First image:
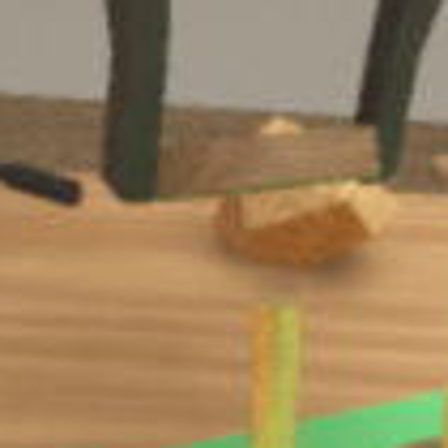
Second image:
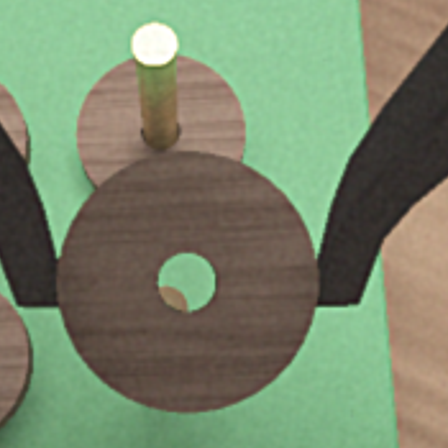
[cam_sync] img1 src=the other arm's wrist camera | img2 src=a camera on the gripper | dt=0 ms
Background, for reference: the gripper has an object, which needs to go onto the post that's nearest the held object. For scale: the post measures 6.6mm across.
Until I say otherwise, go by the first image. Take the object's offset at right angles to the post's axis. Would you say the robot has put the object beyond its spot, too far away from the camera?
No
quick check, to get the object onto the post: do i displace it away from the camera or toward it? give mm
away from the camera, 1.7 mm
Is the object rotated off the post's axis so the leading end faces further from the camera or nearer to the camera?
nearer
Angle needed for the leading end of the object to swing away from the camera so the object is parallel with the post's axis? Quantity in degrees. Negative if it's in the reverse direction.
12
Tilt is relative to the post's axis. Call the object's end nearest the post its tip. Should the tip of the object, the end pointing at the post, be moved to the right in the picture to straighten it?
No
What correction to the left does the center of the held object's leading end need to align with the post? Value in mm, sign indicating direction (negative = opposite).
-2.6
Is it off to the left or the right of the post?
left
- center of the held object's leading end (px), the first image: (260, 190)
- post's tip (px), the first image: (277, 301)
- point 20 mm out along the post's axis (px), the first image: (281, 153)
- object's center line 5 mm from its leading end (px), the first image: (256, 151)
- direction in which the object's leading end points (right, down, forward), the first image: [0.11, 0.98, 0.14]
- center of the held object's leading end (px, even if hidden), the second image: (186, 282)
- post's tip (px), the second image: (165, 308)
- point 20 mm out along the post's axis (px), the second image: (161, 274)
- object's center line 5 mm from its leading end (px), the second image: (187, 282)
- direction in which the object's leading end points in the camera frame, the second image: [0.01, -0.05, 1.00]
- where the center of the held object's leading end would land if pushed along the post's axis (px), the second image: (186, 307)
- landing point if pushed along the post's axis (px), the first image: (257, 304)
